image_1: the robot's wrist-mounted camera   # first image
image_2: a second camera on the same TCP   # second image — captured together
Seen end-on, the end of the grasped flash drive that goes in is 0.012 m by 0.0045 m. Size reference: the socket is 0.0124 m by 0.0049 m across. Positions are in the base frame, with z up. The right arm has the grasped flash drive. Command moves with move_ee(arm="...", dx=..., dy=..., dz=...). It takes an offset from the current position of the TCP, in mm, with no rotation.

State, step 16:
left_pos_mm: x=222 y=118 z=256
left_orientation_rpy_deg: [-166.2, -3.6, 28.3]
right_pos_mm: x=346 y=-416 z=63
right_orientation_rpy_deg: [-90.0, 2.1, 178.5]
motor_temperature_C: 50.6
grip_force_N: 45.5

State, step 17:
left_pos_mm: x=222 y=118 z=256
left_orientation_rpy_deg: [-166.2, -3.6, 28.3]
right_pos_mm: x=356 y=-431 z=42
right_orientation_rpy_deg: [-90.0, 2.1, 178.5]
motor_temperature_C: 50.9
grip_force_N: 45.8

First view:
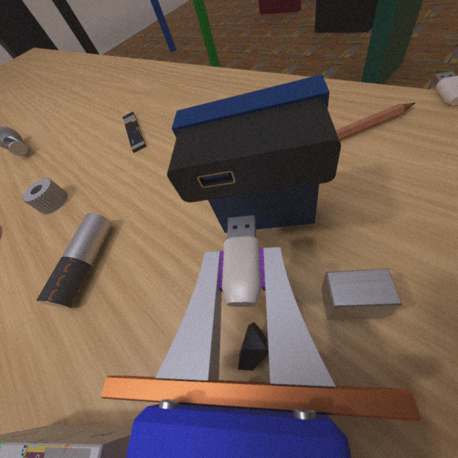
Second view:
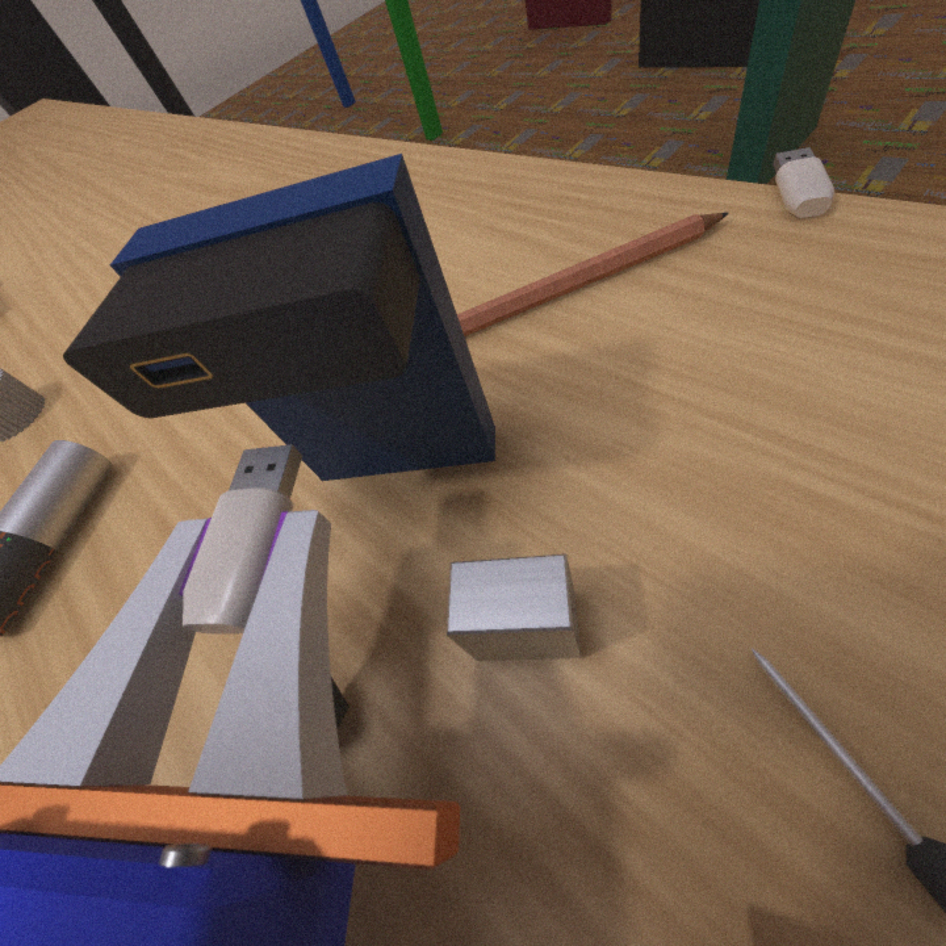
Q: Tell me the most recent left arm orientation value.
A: [-166.2, -3.6, 28.3]
